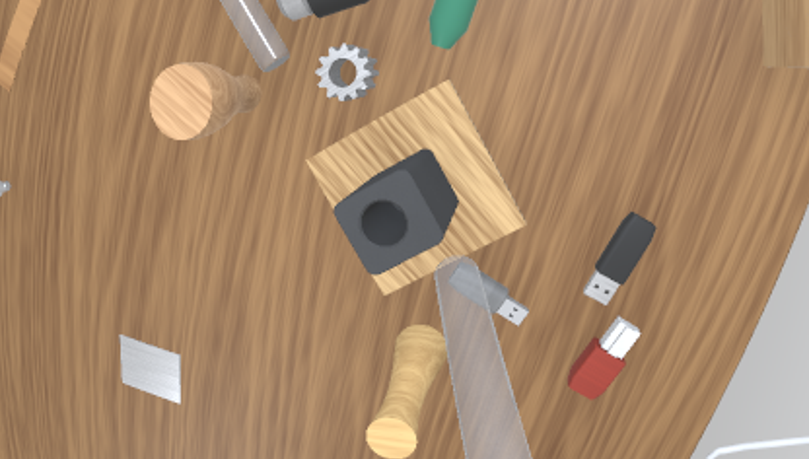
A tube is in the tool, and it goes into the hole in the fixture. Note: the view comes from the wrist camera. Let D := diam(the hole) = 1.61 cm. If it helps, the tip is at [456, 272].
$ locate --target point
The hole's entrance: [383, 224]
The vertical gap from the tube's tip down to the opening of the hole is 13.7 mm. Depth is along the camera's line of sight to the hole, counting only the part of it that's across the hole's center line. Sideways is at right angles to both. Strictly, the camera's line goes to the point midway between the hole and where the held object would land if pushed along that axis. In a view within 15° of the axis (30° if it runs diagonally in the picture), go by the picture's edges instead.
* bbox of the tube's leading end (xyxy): [436, 255, 476, 289]
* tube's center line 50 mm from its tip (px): [480, 378]
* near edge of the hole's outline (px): [393, 204]
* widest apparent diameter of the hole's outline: 47 px
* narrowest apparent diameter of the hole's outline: 44 px
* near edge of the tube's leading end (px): [466, 257]
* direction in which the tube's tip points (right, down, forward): [-0.19, -0.47, 0.86]
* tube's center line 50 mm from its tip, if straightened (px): [436, 338]
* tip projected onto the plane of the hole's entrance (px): [460, 259]

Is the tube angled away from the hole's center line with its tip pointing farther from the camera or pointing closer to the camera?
closer

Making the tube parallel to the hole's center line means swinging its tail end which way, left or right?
left

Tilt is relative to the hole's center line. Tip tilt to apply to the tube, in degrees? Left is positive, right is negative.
-17°

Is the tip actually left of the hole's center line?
no

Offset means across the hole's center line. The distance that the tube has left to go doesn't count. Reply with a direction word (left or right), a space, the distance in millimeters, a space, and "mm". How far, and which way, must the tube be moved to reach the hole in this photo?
left 29 mm
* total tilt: 19°
